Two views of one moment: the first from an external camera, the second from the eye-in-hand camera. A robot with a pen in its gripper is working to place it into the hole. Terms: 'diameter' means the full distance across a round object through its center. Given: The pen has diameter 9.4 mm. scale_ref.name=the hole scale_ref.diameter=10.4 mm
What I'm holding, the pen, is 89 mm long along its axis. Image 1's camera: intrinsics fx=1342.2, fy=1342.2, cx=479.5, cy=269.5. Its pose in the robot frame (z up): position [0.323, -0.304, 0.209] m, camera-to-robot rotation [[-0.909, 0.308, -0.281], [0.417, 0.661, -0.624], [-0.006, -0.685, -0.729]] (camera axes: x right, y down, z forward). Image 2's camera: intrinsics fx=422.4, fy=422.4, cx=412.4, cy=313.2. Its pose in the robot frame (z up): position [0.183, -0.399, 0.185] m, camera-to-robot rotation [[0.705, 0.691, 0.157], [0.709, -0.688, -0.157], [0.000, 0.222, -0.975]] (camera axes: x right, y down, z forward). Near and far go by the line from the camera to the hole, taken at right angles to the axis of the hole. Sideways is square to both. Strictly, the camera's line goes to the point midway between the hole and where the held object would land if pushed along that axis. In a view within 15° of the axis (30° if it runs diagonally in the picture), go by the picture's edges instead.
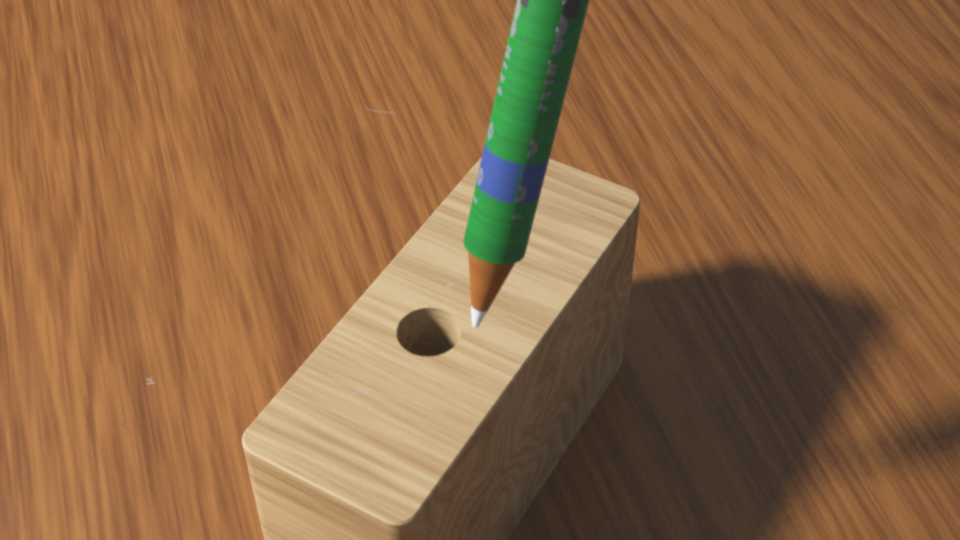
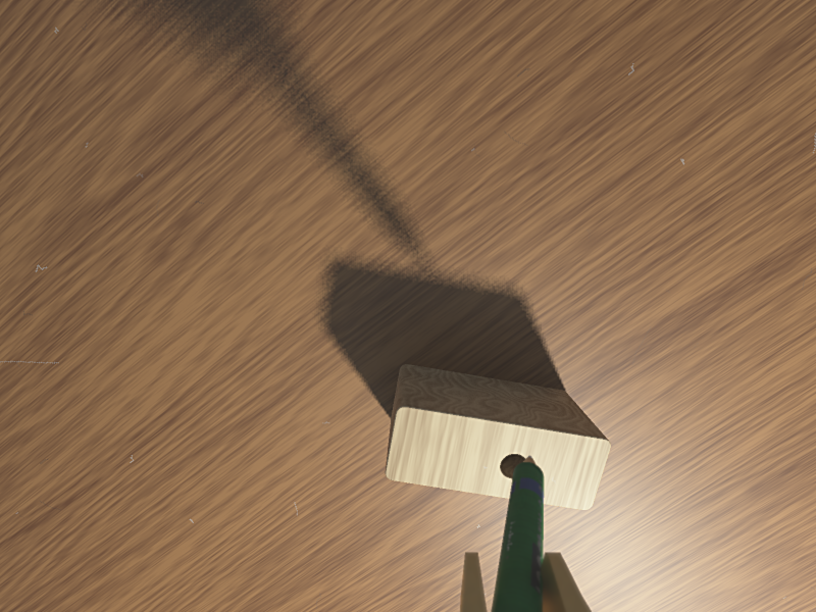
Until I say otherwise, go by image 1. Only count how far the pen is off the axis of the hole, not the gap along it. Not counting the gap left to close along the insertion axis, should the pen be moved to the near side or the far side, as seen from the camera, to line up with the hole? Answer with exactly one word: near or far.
far
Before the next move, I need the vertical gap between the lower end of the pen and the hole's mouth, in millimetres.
8.6 mm
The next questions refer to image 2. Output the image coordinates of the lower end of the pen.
[530, 456]
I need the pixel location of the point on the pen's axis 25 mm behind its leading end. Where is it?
[526, 493]
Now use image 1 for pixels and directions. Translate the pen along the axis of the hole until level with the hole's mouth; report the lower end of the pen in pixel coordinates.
[476, 361]
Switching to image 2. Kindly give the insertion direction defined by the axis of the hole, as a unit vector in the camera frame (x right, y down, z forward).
[0.00, -0.22, 0.98]
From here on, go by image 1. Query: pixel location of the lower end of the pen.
[475, 325]
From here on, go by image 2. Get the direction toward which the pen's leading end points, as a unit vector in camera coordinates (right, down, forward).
[0.30, -0.11, 0.95]
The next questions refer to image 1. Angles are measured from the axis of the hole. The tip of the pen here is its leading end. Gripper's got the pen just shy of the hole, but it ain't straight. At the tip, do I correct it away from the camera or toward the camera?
Away
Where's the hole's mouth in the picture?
[428, 331]
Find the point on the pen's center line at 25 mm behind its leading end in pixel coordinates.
[509, 184]
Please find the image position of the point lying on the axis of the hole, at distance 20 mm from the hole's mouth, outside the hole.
[424, 245]
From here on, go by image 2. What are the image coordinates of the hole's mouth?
[513, 466]
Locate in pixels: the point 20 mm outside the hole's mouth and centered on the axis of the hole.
[528, 501]
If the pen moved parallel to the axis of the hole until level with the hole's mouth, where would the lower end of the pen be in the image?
[523, 443]
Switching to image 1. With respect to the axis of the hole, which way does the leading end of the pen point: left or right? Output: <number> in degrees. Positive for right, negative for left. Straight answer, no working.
-12
